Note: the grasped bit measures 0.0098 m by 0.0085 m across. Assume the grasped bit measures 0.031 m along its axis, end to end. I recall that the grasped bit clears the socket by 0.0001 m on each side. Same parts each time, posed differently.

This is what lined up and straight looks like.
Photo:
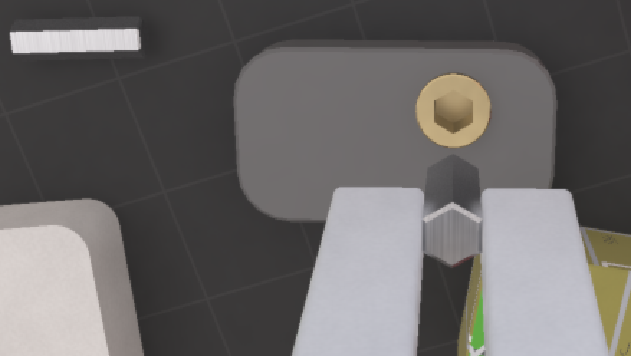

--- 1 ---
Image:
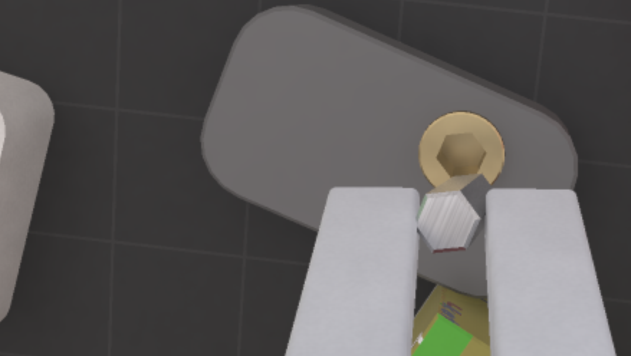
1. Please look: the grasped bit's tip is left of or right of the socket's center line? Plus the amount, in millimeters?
Right, 3.0 mm
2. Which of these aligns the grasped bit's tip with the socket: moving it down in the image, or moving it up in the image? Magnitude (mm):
Up, 2.4 mm
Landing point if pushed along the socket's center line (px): [476, 167]

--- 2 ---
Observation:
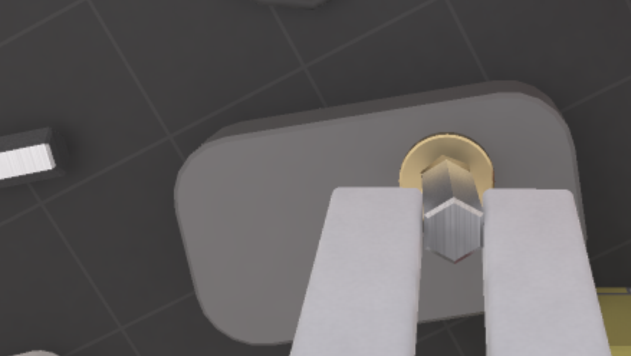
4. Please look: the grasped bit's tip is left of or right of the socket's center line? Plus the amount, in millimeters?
Right, 0.1 mm
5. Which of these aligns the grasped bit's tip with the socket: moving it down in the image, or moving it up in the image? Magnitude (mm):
Down, 1.6 mm
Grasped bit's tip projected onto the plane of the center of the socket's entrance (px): [447, 173]
